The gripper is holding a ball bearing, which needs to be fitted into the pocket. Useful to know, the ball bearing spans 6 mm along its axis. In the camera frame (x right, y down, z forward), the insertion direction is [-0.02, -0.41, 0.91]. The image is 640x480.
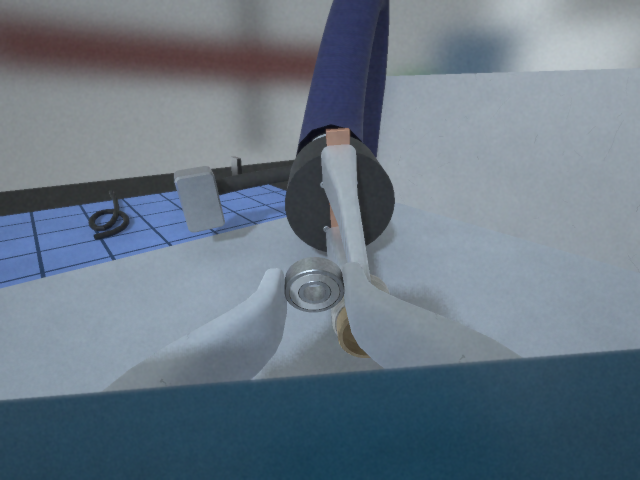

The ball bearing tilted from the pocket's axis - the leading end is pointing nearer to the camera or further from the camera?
nearer
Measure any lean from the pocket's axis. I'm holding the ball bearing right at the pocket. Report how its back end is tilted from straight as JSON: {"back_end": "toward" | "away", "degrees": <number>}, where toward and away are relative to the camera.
{"back_end": "away", "degrees": 12}
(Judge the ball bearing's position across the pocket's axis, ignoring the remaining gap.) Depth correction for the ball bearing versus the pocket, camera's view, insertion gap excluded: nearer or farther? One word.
farther
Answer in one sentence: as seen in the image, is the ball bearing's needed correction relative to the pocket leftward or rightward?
Its needed correction is rightward.
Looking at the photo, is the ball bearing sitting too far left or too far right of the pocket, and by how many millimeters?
Too far left, 15.6 mm
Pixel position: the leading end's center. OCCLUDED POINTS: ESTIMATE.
(314, 279)
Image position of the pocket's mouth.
(368, 335)
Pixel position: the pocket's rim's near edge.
(366, 314)
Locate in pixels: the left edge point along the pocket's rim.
(342, 338)
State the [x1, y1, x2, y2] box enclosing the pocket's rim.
[342, 314, 394, 355]
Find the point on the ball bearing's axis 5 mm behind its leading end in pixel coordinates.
(314, 290)
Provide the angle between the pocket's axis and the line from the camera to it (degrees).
42
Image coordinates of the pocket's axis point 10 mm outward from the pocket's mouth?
(373, 356)
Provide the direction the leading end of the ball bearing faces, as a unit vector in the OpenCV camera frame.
[-0.05, -0.59, 0.81]
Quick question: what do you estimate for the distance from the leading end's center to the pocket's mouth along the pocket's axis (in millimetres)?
3.8
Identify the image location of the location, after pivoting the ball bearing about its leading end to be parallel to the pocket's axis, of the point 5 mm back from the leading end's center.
(314, 287)
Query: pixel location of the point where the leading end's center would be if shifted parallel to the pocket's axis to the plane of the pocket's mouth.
(314, 273)
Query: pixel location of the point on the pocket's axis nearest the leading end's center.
(370, 343)
